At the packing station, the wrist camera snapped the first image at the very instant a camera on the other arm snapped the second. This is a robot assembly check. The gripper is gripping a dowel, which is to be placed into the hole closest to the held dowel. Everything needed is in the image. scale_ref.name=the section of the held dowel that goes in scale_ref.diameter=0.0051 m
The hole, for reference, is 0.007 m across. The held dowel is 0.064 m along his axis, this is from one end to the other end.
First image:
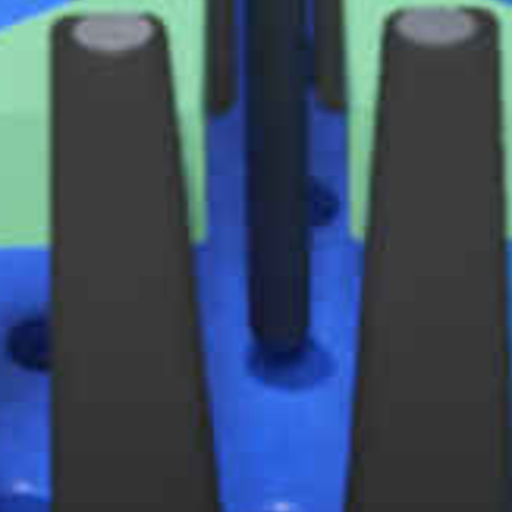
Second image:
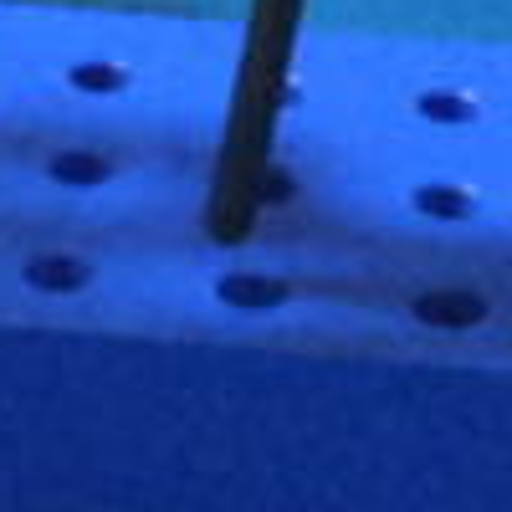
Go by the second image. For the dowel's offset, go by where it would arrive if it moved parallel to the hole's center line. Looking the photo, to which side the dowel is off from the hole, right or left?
Left
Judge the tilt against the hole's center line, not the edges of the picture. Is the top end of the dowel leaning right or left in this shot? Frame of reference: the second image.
Right.
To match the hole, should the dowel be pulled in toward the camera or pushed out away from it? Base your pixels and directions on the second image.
Pulled in
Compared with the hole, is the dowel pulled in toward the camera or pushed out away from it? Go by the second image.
Pushed out
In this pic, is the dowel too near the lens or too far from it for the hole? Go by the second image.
Too far
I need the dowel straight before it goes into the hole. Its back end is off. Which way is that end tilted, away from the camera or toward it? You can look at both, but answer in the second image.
Away from the camera.
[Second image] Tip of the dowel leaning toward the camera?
Yes
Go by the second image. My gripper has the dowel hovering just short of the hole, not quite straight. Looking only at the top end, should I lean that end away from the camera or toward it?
Toward the camera.
